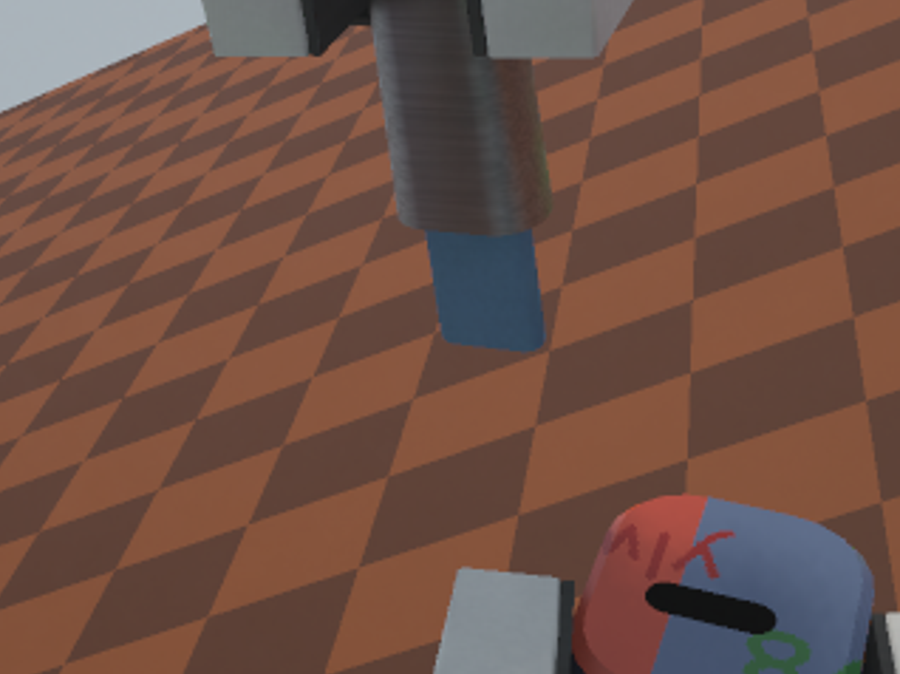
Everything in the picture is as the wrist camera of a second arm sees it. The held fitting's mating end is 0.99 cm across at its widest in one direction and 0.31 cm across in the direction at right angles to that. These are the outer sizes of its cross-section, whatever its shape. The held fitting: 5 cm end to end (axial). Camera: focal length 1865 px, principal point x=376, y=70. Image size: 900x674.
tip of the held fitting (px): x=493, y=339
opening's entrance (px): x=710, y=607
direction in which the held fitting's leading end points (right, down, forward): [0.15, 0.91, 0.38]
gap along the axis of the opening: 10.2 mm
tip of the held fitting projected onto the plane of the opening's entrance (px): x=490, y=433
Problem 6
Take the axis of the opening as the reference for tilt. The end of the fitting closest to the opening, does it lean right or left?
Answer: It leans right.
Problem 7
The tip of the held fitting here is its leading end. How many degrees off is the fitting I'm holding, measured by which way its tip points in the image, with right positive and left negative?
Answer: 9.1°
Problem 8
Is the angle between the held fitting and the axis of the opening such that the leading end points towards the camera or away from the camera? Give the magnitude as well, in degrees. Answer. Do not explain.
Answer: towards, 1.3°
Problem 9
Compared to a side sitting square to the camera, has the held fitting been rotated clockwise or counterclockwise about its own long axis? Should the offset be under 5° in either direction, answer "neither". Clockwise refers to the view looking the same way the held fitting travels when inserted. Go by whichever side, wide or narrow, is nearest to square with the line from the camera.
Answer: clockwise
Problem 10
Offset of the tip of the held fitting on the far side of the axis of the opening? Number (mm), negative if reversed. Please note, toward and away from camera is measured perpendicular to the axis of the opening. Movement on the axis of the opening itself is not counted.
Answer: 20.5
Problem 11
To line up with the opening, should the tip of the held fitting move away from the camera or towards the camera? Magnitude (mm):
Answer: towards, 20.5 mm
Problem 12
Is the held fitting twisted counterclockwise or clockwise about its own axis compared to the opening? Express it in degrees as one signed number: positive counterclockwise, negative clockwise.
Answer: -5.3
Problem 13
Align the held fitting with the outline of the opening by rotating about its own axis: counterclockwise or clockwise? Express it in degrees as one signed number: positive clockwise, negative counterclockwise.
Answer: -5.3
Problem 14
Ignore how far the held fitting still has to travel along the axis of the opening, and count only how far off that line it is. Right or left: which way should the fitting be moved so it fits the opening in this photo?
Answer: right
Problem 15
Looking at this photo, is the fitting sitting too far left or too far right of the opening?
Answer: It's sitting too far left.
